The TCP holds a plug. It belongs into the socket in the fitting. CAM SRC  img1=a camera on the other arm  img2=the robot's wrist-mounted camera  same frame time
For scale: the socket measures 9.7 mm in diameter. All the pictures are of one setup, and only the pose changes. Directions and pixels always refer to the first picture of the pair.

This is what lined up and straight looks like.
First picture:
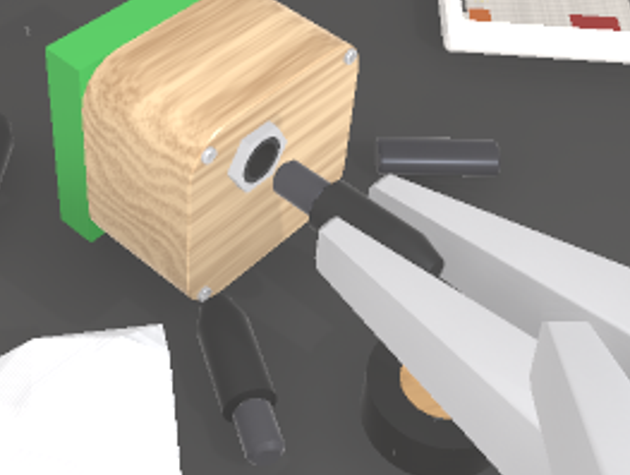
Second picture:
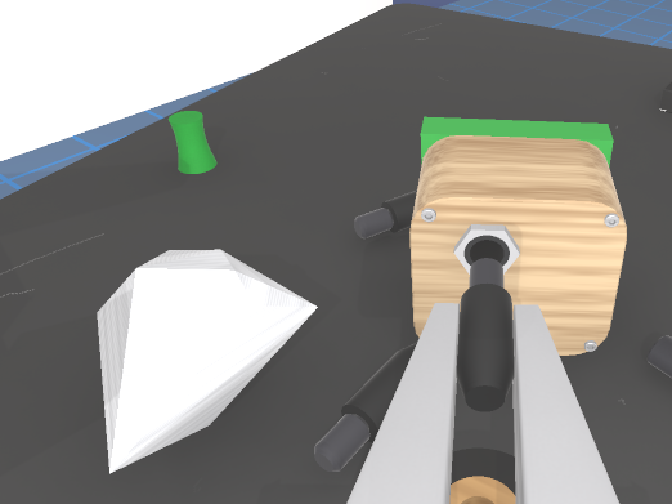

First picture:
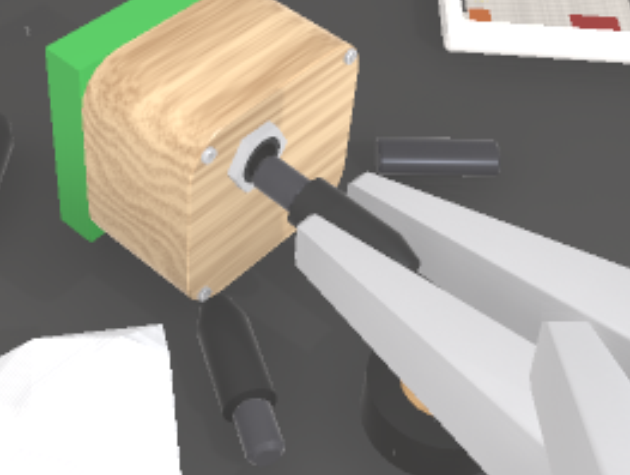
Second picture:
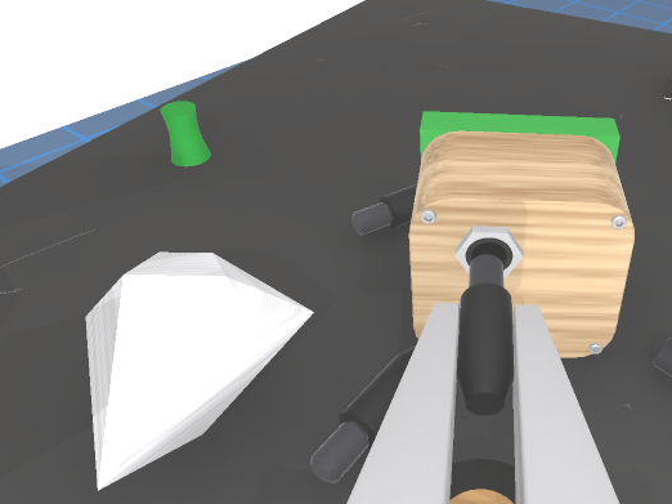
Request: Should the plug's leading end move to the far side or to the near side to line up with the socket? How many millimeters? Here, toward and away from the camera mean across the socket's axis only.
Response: 1.1 mm to the near side

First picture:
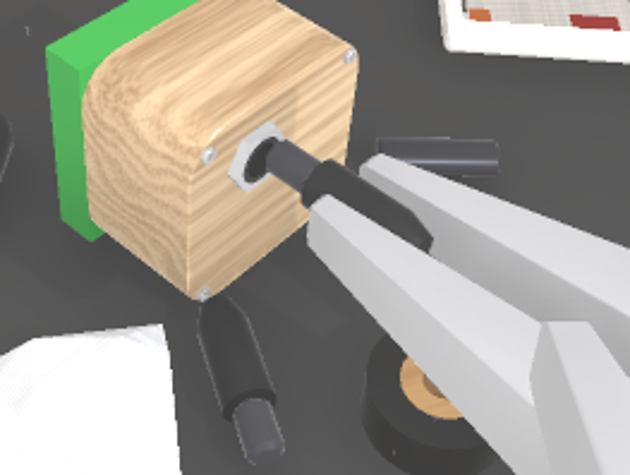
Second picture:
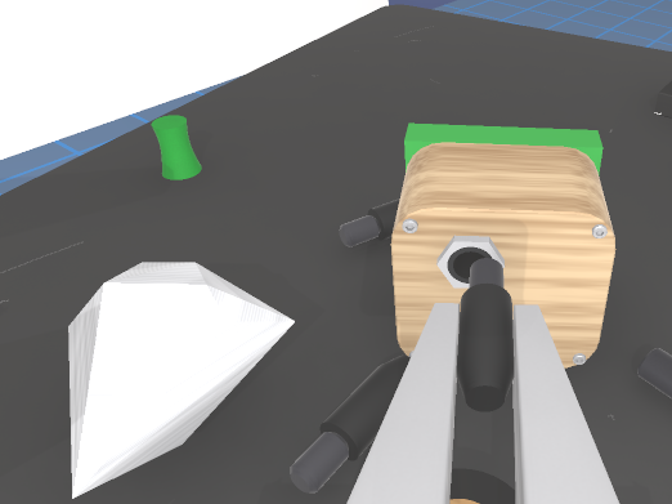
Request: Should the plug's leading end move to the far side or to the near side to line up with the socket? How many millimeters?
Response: 3.2 mm to the near side

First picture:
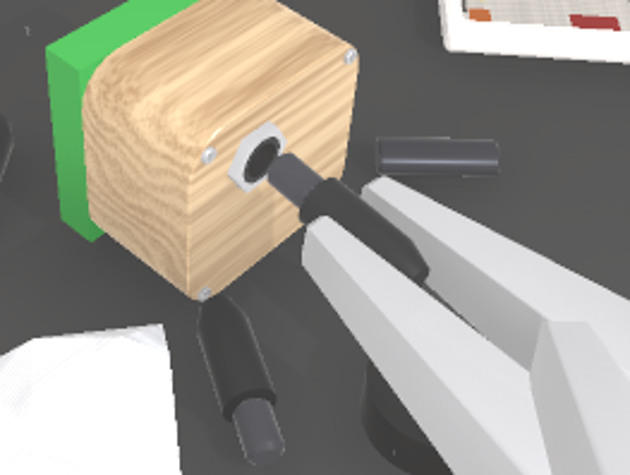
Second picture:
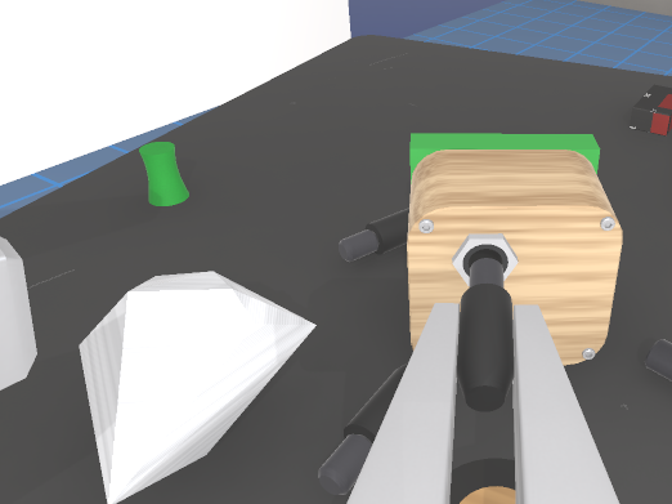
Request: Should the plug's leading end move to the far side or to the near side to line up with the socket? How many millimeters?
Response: 1.4 mm to the far side
